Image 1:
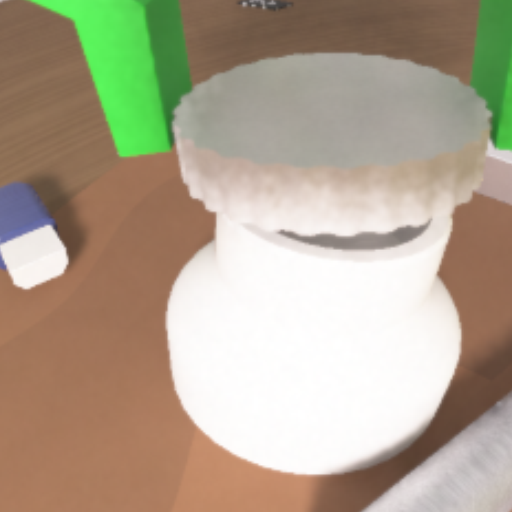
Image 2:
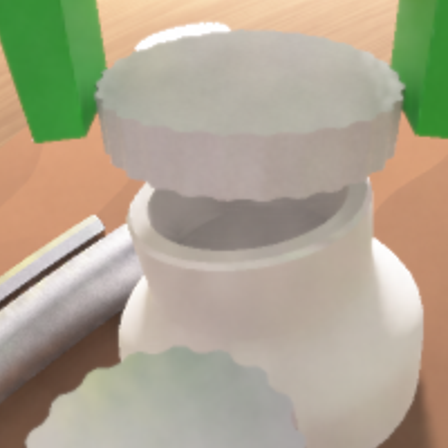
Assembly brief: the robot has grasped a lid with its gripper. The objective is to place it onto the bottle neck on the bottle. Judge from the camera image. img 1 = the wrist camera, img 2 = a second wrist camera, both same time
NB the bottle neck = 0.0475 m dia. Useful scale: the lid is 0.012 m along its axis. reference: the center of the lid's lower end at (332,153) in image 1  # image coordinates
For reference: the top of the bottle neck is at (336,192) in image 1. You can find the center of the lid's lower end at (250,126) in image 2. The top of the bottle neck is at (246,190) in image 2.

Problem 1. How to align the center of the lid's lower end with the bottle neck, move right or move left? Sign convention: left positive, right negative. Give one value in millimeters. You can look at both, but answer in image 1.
-2

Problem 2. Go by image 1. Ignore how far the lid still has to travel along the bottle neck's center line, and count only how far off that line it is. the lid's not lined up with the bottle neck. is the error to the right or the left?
to the left
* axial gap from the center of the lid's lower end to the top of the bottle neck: 11 mm
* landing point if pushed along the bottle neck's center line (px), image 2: (258,176)

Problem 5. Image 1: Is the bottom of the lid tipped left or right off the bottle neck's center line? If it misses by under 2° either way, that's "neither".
right
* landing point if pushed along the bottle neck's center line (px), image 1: (324,204)

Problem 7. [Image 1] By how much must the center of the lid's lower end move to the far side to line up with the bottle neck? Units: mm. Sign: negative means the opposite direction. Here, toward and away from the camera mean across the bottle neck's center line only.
5

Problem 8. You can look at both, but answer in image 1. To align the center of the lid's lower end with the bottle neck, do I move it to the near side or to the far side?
far side
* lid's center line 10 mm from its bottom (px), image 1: (332,105)
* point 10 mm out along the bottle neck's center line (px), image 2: (238,145)
